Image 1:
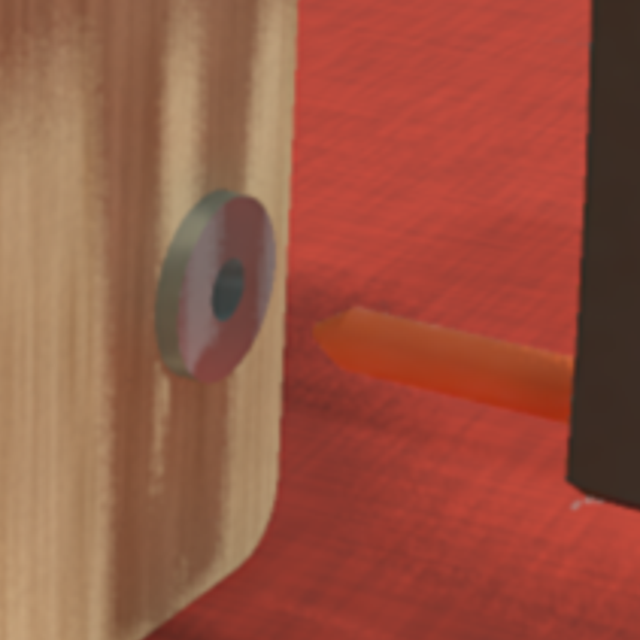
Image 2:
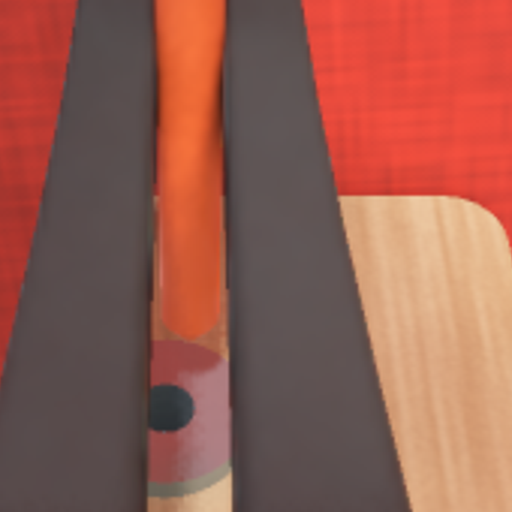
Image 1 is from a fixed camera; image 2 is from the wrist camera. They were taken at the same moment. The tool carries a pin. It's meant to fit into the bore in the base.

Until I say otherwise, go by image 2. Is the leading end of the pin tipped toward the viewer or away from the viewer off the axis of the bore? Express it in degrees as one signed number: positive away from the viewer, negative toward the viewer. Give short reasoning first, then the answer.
If it were straight, the pin would be seen about 39° from end-on
It's seen about 38° from end-on
Its tail end leans 39 - 38 = 1° toward the viewer, so its leading end points away from the viewer
Answer: 1
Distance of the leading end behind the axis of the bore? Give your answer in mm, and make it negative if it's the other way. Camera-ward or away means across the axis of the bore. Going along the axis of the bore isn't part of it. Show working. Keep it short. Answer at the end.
Image 2: leading end at [190, 335], bore at [165, 408]
Image 1: leading end at [316, 330], bore at [228, 289]
Let g be the gap along the axis, d the offset away from image 2's camera, and s the offset to the right in image 2
s ≈ 2.2 mm
In image 2 it looks 6.0 mm out along the axis: 0.6 g + 0.8 d - 0.01 s = 6.0
In image 1 it looks 7.4 mm out along the axis: 0.89 g + 0.2 d - 0.42 s = 7.4
Solving: g = 9.2 mm, d = 0.6 mm
Answer: 0.6
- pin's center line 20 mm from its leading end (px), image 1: [551, 386]
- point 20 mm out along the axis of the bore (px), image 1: [453, 345]
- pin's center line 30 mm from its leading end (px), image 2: [189, 76]
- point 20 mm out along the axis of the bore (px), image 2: [163, 256]
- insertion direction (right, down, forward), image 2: [0.00, 0.80, 0.60]
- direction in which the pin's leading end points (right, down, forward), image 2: [0.00, 0.79, 0.61]
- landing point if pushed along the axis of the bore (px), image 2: [190, 402]
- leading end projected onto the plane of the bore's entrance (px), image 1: [214, 305]
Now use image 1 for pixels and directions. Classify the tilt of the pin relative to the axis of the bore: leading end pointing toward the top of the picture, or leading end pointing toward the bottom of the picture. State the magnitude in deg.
down, 1°
